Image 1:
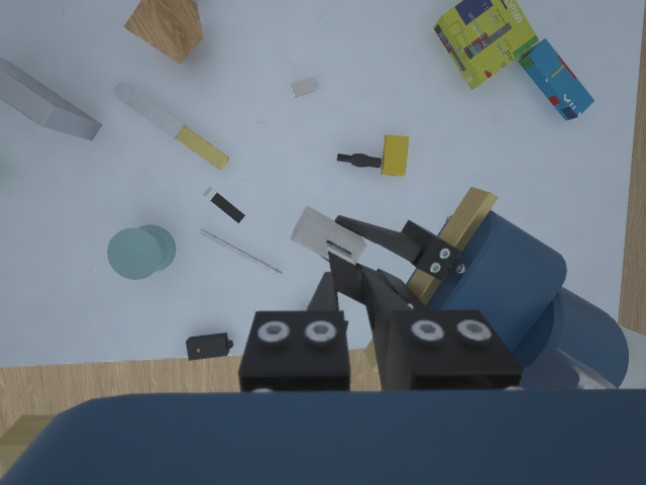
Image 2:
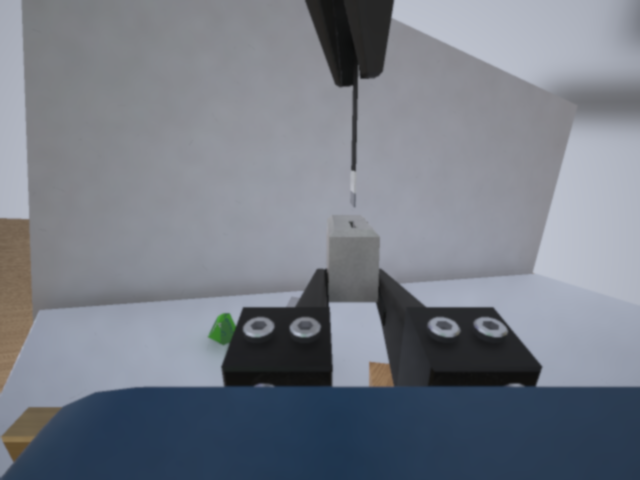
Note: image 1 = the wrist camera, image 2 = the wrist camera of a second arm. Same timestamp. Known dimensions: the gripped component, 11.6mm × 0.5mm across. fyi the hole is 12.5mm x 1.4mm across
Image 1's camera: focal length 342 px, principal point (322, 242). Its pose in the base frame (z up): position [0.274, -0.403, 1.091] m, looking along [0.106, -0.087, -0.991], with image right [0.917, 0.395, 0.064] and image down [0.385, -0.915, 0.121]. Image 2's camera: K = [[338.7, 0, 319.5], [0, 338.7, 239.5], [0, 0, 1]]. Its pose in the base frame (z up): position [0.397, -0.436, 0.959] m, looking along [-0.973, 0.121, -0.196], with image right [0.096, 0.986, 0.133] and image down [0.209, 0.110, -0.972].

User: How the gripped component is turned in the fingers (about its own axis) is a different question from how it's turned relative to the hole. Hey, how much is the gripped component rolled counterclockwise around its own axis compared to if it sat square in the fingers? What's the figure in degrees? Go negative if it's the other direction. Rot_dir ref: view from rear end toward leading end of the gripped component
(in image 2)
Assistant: -29
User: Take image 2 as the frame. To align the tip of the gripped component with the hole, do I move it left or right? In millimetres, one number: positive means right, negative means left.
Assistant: 0.1
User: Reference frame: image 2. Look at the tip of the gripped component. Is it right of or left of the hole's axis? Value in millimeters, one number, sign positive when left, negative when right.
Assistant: 0.1
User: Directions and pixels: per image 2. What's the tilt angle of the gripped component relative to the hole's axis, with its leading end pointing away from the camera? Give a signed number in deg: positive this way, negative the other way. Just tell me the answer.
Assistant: 1
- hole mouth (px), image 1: (339, 247)
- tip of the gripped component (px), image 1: (339, 250)
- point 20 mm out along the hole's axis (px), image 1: (342, 261)
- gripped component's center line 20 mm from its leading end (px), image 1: (343, 266)
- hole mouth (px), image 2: (352, 223)
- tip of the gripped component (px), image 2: (352, 205)
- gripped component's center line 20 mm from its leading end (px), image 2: (354, 135)
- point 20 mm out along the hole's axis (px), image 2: (354, 155)
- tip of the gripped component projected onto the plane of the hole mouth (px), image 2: (352, 223)
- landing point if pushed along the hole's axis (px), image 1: (338, 247)
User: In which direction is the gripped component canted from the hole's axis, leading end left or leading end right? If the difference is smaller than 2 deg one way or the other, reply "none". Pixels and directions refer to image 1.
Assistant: none
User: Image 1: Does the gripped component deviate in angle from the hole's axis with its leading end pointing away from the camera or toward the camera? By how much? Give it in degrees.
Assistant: 0 deg
